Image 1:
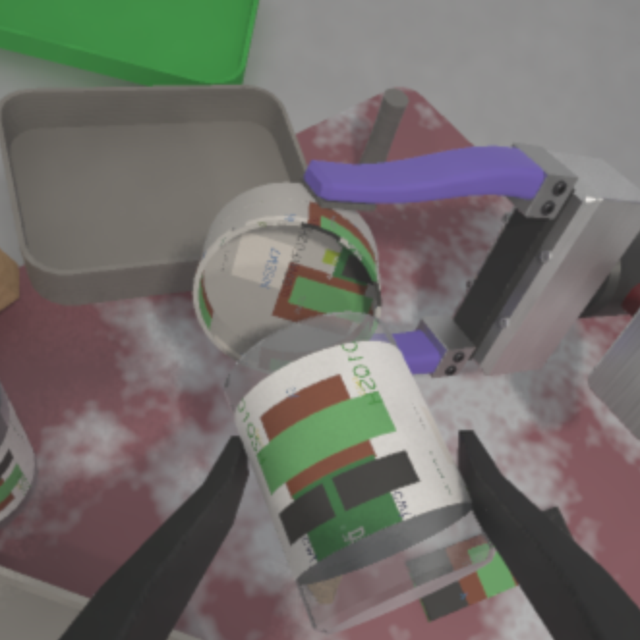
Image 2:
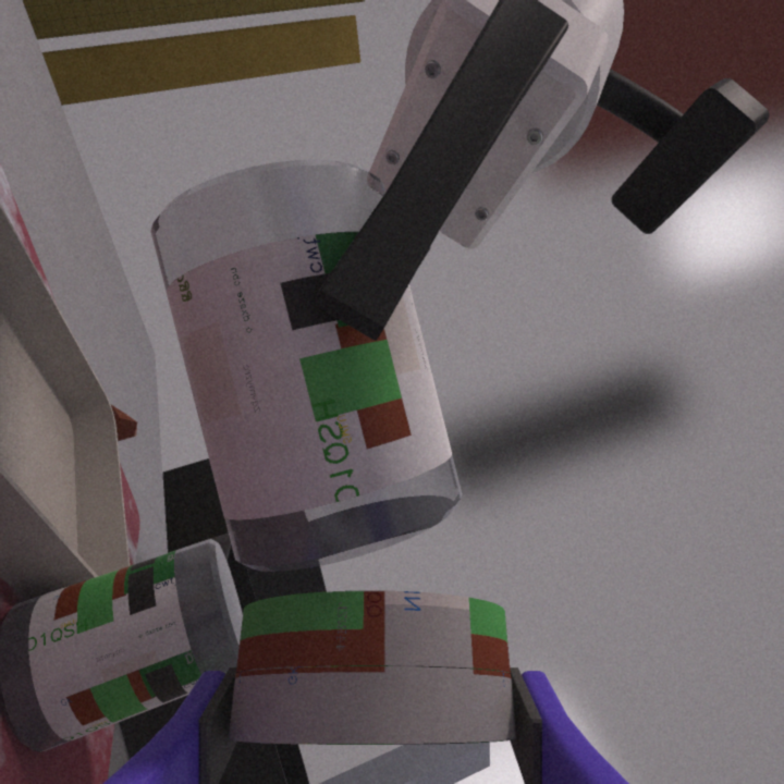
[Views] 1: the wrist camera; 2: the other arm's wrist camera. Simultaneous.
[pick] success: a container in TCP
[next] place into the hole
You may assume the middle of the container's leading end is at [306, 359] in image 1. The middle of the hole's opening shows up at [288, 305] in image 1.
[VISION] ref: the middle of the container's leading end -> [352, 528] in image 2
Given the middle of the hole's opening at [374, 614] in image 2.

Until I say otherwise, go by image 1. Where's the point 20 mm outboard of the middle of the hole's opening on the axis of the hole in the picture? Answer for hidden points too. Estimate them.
[284, 345]
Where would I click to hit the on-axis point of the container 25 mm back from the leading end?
[338, 432]
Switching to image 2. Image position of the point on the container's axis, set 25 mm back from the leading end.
[324, 422]
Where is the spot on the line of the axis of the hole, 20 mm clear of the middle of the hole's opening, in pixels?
[375, 526]
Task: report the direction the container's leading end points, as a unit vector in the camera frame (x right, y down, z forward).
[0.25, 0.97, 0.01]
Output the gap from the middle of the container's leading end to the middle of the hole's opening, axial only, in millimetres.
17.3
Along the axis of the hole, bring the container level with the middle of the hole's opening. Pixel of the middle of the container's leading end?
[349, 608]
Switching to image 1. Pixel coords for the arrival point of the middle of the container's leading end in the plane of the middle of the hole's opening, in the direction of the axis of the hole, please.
[308, 325]
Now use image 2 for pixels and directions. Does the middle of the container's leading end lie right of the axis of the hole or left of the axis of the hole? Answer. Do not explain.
left
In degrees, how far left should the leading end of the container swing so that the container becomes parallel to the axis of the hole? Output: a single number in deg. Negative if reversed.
16
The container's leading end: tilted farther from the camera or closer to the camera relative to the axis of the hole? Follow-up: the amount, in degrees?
29° farther
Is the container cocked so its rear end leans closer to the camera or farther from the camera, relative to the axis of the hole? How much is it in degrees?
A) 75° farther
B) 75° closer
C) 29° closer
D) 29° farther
C
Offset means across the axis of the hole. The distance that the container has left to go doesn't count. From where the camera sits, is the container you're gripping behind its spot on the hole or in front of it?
In front
